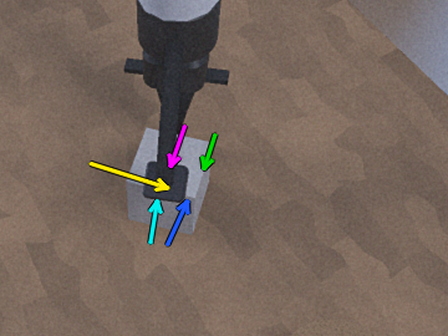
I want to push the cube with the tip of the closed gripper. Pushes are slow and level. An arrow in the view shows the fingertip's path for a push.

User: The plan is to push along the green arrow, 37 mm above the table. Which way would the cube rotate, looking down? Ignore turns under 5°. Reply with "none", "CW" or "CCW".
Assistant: CW
